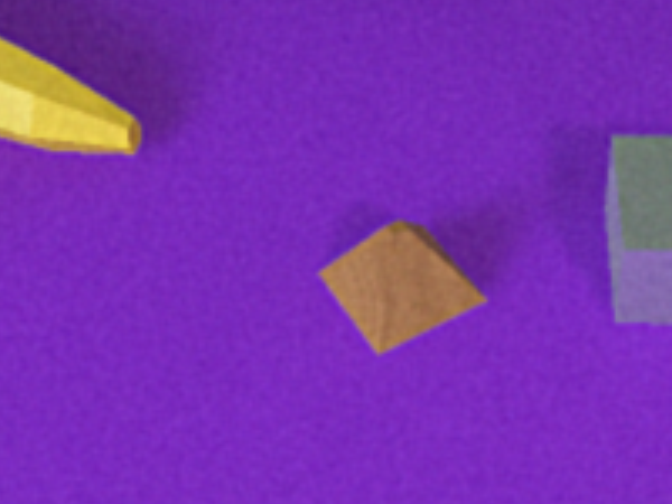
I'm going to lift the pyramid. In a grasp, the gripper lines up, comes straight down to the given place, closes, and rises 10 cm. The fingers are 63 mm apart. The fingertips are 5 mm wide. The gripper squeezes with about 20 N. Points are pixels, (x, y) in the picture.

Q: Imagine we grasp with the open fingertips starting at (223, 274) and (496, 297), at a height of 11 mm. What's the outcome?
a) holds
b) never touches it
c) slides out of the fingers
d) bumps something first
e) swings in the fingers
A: c
